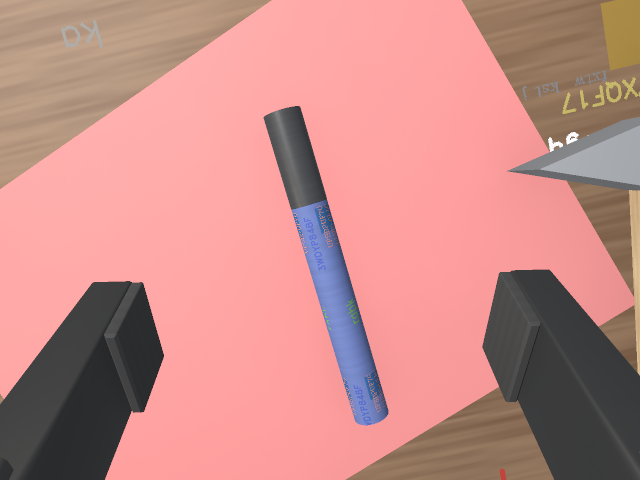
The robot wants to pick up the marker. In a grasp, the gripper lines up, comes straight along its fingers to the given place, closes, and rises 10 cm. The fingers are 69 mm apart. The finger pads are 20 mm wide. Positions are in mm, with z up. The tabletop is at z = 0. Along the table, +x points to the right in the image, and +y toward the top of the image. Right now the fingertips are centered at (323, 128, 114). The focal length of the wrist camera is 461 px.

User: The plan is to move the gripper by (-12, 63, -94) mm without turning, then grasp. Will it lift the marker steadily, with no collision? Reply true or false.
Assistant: false

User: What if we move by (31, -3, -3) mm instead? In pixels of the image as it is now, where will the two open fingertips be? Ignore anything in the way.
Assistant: (304, 331) and (626, 322)
